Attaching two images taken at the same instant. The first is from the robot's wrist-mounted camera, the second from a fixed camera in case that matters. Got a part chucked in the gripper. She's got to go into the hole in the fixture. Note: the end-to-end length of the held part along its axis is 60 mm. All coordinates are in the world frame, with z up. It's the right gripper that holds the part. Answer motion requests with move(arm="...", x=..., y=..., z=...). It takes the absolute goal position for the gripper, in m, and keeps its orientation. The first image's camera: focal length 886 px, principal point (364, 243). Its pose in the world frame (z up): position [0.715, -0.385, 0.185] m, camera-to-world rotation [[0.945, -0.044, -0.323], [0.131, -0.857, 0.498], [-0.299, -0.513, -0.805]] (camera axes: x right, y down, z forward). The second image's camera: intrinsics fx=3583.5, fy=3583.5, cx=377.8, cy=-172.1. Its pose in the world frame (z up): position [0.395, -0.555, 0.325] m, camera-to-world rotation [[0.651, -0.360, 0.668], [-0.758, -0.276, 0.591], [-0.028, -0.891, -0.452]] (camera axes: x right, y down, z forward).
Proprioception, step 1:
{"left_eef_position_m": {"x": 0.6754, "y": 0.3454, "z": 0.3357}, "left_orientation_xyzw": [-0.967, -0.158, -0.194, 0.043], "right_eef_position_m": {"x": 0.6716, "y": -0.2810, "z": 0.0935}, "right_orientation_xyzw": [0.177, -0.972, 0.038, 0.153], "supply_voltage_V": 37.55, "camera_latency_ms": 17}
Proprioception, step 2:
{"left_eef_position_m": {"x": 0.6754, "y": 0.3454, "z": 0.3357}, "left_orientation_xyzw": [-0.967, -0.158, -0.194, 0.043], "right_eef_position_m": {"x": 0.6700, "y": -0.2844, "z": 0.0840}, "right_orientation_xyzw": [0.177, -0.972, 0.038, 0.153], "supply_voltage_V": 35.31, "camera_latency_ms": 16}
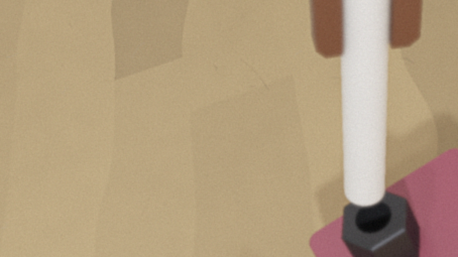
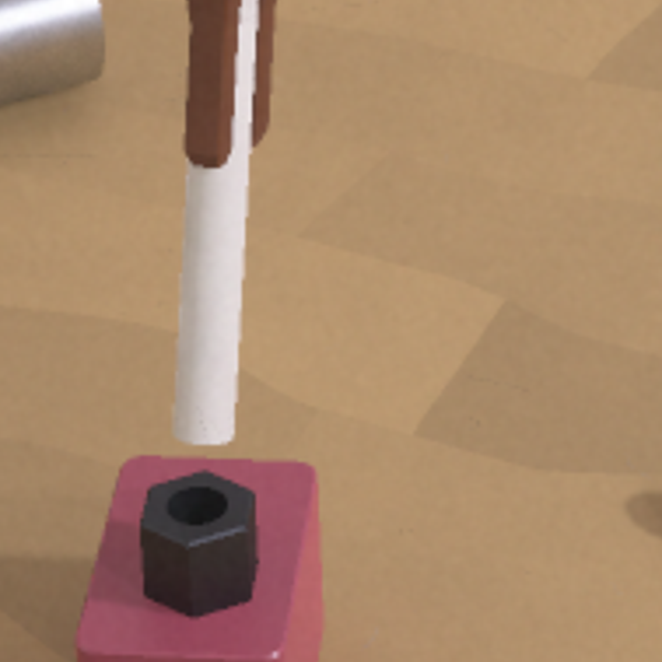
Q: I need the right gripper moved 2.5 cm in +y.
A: move(arm="right", x=0.6700, y=-0.2594, z=0.0840)
